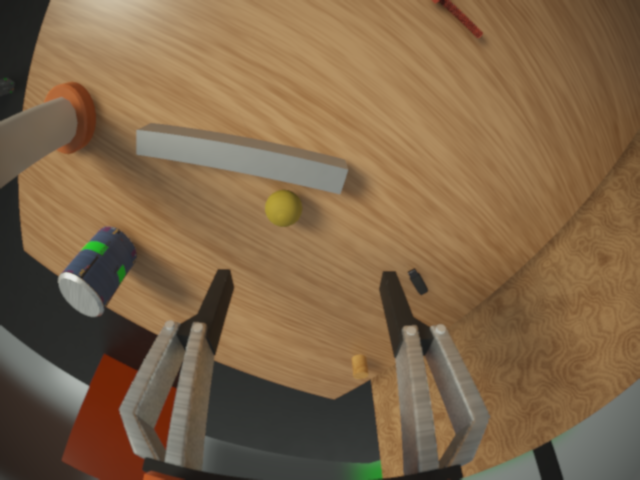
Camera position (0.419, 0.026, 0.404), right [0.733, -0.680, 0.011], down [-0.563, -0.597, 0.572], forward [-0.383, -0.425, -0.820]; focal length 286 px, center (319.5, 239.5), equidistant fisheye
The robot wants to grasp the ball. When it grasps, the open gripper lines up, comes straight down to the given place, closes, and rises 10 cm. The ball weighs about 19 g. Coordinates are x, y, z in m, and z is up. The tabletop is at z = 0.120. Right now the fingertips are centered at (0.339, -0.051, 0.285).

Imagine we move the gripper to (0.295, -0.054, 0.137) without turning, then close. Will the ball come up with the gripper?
Yes.

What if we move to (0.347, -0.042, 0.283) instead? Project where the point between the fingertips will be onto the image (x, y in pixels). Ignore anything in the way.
(305, 261)

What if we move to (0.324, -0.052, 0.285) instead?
(289, 294)
